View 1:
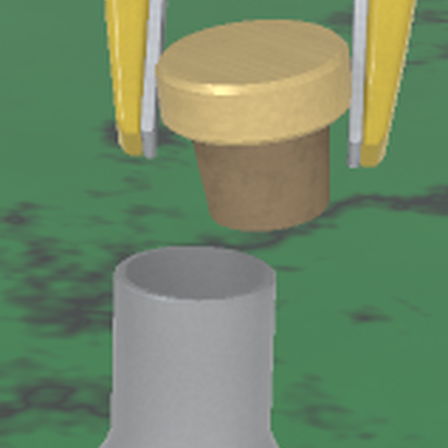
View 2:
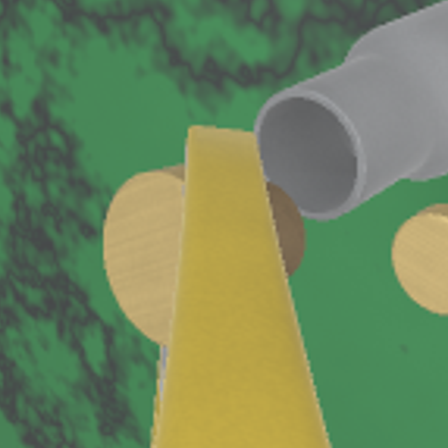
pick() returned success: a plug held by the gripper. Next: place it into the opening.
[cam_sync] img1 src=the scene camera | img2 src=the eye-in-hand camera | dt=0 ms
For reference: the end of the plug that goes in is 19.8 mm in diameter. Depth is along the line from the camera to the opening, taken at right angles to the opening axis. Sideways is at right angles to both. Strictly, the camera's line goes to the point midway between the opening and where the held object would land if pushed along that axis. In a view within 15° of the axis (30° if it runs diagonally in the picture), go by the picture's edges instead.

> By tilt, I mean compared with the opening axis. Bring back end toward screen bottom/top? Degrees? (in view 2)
Toward screen bottom, 9°
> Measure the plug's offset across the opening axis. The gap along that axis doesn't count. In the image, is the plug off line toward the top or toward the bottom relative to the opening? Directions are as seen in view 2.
Toward the bottom
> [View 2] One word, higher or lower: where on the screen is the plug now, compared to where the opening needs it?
lower
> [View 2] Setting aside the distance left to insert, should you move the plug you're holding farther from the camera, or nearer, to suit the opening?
Nearer
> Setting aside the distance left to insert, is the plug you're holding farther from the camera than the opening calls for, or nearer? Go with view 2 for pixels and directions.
Farther
